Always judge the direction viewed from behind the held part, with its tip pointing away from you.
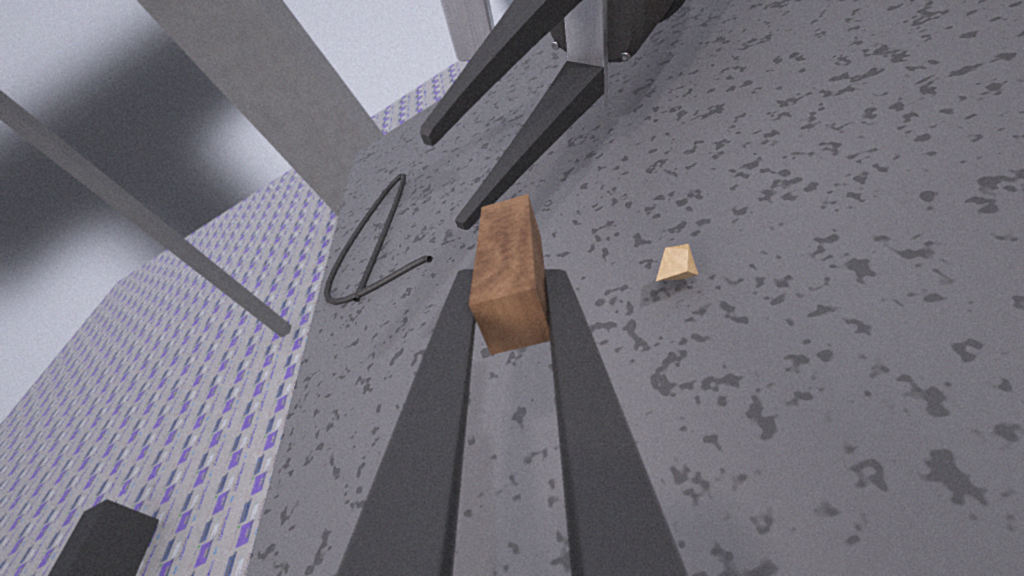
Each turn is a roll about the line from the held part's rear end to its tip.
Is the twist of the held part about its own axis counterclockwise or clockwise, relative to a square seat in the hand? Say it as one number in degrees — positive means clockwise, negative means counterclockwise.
-17
